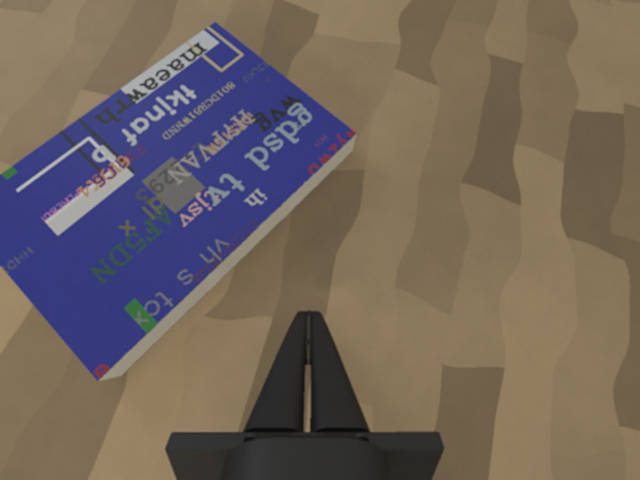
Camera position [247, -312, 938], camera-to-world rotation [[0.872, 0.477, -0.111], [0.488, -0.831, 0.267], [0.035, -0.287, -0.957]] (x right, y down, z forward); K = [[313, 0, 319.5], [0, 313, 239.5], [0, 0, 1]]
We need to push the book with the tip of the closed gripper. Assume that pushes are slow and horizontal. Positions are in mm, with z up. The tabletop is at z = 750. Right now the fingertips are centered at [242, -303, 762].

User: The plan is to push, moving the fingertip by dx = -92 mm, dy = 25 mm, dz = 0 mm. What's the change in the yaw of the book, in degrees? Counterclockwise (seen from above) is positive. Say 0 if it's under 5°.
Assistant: 0

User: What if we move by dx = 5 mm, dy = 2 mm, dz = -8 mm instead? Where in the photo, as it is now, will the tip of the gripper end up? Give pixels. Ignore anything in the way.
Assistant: [318, 316]

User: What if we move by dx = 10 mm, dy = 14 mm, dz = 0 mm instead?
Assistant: [336, 300]

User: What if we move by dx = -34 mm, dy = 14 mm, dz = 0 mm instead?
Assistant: [270, 261]
